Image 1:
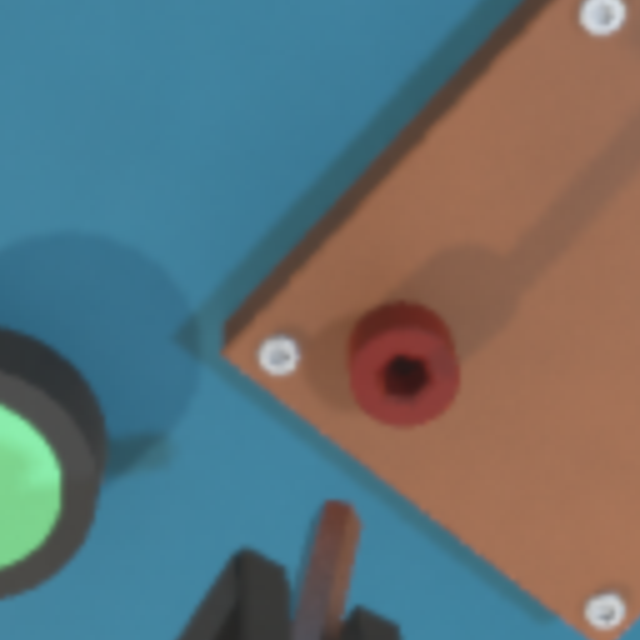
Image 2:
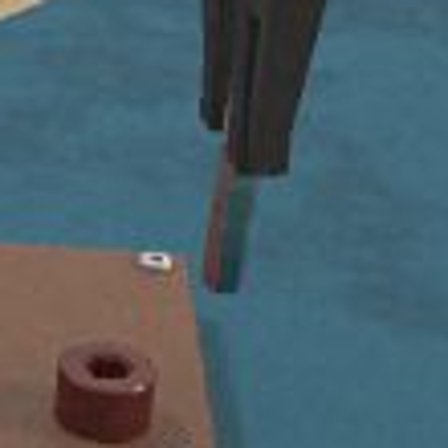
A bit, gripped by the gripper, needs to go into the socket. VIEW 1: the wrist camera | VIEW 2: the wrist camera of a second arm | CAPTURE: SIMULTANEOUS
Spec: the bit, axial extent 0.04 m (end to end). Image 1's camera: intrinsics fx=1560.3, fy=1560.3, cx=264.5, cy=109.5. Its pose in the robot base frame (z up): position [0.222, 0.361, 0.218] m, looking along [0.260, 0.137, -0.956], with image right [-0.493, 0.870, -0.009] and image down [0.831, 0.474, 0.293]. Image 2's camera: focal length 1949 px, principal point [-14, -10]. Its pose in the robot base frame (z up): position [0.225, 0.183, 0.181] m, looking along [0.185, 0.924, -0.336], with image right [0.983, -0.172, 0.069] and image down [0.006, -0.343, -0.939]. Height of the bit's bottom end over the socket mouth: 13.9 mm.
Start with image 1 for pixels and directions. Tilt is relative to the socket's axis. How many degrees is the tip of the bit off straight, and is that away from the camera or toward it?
8°, away from the camera
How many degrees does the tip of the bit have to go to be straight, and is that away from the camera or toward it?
8°, toward the camera
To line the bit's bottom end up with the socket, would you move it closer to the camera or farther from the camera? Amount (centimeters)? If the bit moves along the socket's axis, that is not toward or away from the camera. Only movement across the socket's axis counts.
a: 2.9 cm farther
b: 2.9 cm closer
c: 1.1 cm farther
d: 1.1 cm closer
d
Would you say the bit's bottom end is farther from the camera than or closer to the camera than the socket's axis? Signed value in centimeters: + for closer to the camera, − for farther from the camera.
-1.1
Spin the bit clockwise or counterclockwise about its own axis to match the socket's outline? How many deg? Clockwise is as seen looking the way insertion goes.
clockwise, 7°
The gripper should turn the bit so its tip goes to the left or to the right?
So the tip goes to the left.
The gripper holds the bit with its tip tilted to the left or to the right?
The tip is tilted to the right.
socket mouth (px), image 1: [405, 379]
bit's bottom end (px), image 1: [337, 520]
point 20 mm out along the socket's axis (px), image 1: [418, 458]
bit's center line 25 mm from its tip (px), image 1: [312, 621]
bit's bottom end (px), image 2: [221, 283]
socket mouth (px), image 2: [107, 365]
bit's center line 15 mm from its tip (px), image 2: [235, 198]
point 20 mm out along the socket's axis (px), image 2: [120, 240]
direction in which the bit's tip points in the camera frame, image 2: [-0.06, 0.86, 0.50]
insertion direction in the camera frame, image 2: [-0.07, 0.94, 0.34]
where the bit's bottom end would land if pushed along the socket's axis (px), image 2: [210, 369]
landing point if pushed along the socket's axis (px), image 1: [333, 461]
